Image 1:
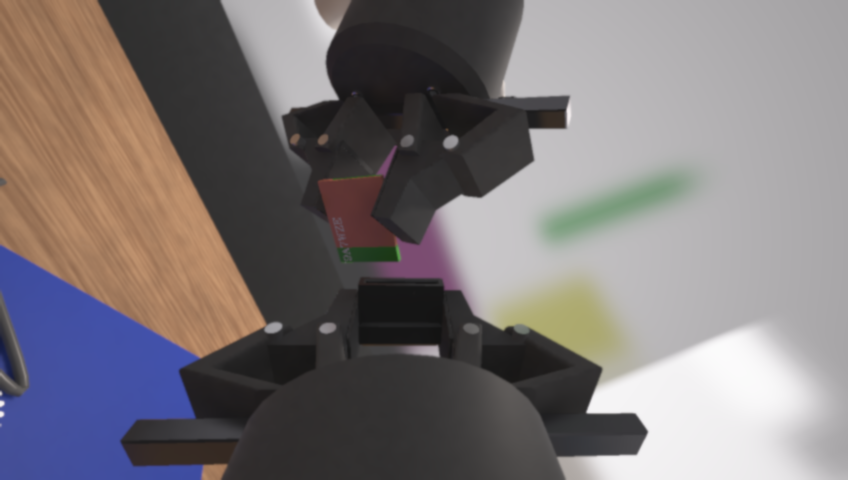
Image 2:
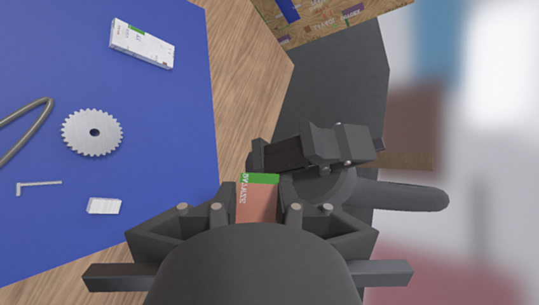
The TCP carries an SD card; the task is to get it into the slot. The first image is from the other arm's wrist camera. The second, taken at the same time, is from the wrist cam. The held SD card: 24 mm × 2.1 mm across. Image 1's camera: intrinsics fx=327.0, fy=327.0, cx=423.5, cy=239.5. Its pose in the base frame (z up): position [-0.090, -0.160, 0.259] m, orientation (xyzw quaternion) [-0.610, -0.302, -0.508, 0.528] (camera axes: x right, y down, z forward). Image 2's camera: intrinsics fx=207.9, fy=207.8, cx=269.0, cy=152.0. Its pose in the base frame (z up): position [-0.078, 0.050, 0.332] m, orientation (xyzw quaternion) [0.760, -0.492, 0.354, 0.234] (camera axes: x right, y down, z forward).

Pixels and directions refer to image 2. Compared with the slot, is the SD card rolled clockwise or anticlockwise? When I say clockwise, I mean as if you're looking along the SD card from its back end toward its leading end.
clockwise

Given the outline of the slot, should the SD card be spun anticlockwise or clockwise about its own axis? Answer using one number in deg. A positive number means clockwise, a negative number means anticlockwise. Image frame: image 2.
-19

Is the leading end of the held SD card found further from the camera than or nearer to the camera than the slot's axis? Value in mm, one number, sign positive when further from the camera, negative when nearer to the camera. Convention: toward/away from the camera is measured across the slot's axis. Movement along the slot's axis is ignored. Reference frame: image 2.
-5.3

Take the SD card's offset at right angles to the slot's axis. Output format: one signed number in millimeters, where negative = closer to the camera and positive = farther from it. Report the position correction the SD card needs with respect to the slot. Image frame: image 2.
5.3

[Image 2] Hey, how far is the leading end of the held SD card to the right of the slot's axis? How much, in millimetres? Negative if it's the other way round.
-16.3

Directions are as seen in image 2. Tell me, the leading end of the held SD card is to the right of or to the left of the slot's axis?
left

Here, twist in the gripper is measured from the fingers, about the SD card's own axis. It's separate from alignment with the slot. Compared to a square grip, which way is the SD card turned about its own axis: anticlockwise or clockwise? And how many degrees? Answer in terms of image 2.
anticlockwise, 14°

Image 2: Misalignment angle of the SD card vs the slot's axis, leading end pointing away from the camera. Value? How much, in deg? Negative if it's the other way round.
-13

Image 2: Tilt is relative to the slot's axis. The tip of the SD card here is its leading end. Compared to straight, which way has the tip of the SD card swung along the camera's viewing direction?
Toward the camera
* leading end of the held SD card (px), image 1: (370, 261)
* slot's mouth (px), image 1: (401, 281)
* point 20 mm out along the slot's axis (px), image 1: (402, 224)
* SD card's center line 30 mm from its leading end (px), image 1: (351, 183)
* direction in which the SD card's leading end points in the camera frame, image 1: [0.15, 0.90, 0.41]
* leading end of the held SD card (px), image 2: (259, 173)
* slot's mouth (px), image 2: (285, 172)
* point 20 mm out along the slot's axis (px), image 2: (287, 202)
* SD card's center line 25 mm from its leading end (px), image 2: (255, 215)
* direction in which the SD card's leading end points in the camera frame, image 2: [0.08, -0.95, 0.30]
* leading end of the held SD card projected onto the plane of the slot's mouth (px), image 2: (259, 169)
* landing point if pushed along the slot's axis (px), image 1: (370, 268)
